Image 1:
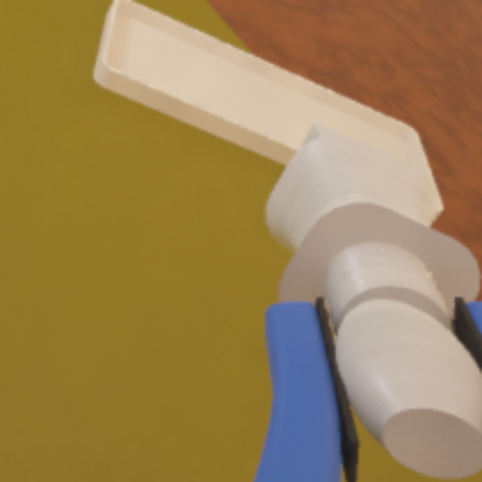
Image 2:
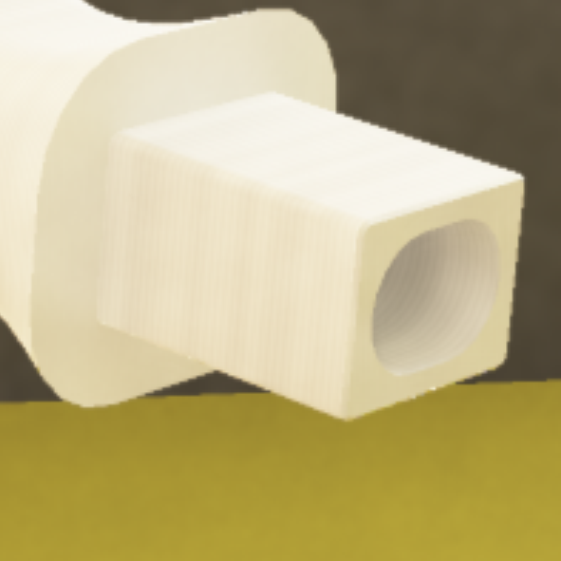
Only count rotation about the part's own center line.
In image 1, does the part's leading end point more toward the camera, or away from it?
away

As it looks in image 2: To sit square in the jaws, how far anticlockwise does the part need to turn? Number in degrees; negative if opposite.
-27
